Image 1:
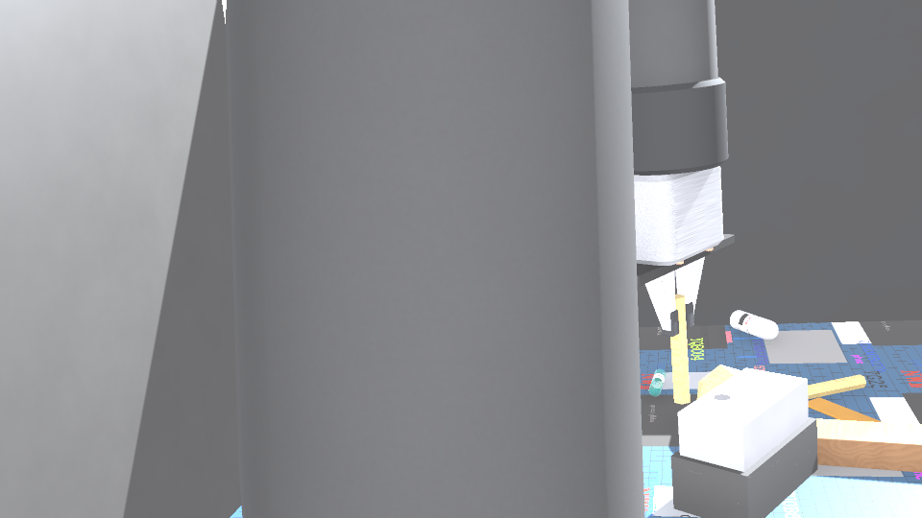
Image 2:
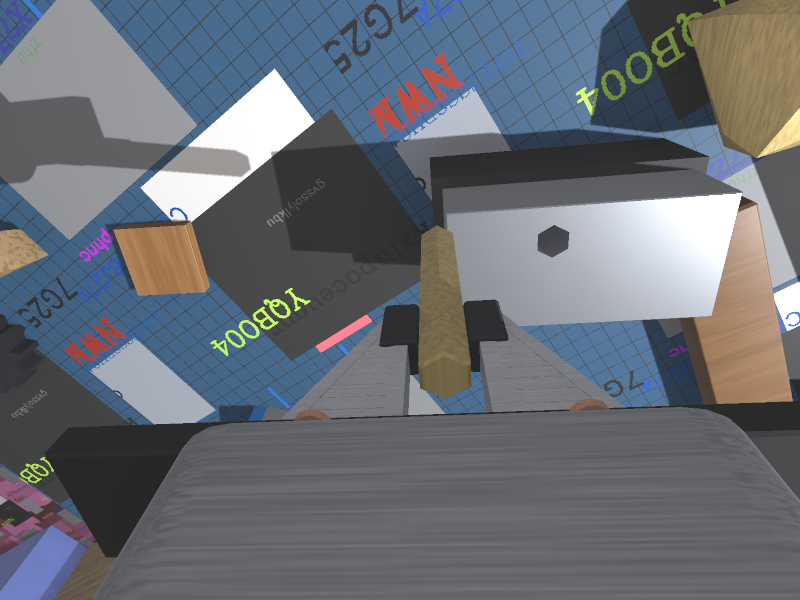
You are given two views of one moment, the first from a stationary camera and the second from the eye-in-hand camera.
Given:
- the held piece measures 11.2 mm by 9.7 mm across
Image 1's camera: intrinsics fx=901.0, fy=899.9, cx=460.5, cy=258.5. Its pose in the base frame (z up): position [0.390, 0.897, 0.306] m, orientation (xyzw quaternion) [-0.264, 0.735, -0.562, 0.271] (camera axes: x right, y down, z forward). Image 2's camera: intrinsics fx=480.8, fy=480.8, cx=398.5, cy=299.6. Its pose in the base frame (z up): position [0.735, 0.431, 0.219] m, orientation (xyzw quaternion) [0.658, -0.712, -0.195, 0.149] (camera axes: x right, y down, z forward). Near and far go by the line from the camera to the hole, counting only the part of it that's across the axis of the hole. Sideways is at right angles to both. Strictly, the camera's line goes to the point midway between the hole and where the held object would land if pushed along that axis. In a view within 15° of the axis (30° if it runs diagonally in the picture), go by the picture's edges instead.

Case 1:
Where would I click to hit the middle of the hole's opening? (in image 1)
(721, 397)
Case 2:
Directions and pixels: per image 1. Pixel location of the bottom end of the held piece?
(682, 401)
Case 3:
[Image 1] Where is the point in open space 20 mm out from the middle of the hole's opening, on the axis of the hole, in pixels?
(720, 368)
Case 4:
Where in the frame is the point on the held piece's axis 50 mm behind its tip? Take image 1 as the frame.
(678, 326)
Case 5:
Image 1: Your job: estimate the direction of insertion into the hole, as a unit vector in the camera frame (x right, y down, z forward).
[0.10, 0.97, 0.22]
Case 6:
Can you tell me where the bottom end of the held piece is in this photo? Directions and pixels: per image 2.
(437, 241)
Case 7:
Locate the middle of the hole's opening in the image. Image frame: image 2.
(553, 241)
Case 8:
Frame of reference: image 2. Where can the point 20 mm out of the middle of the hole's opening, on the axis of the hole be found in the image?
(569, 266)
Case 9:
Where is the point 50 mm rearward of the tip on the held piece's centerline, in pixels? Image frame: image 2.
(442, 324)
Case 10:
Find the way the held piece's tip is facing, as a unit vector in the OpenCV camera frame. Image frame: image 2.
[0.05, -0.47, 0.88]
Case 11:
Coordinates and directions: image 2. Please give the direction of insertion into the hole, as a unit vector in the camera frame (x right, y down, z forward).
[0.04, -0.47, 0.88]
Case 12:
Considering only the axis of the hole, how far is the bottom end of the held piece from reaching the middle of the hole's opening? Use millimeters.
9.6 mm
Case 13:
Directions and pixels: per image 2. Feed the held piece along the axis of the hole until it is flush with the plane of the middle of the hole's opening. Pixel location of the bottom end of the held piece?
(436, 231)
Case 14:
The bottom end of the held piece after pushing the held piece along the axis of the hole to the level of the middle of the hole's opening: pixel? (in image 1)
(682, 415)
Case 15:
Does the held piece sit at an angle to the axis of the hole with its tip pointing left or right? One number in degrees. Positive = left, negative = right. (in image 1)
0
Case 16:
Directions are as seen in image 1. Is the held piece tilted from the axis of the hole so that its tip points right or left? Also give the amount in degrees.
0°
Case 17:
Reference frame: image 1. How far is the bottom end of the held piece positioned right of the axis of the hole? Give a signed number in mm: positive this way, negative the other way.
-25.0
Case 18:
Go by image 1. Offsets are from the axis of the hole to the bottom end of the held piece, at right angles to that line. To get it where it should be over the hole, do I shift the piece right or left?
right
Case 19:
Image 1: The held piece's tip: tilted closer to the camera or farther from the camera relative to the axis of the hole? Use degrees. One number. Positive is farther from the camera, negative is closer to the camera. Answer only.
0
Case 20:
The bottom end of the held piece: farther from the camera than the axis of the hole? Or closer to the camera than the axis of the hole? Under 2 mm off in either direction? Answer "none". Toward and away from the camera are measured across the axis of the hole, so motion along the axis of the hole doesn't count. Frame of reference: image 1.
Closer
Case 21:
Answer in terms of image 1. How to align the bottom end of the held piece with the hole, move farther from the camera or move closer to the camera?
Farther
